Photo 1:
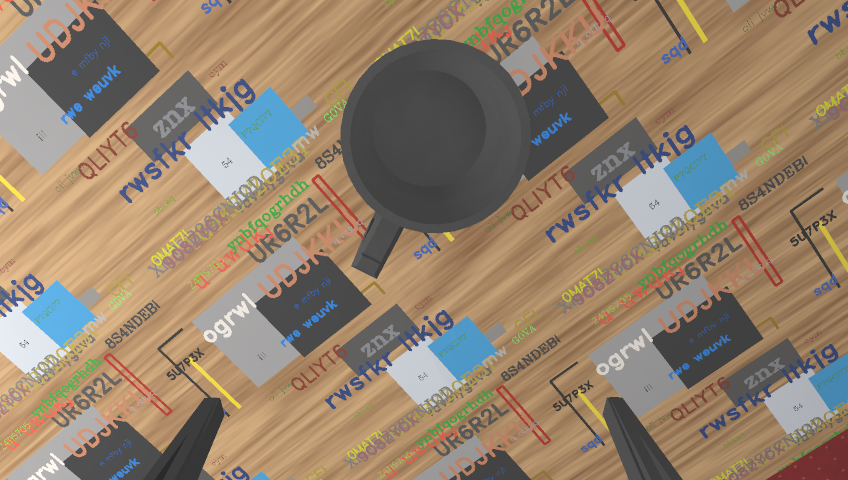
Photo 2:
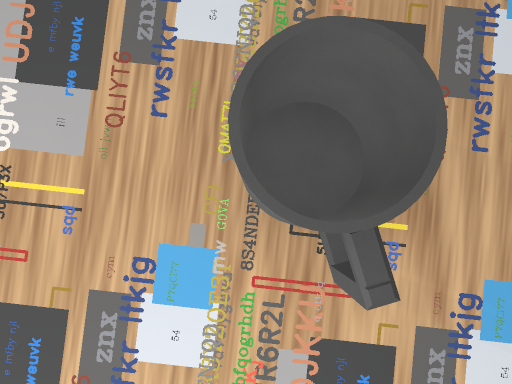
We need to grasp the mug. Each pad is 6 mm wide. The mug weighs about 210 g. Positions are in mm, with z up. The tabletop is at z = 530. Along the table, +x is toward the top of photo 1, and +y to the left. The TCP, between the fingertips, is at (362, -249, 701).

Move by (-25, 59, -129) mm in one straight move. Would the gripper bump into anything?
No.
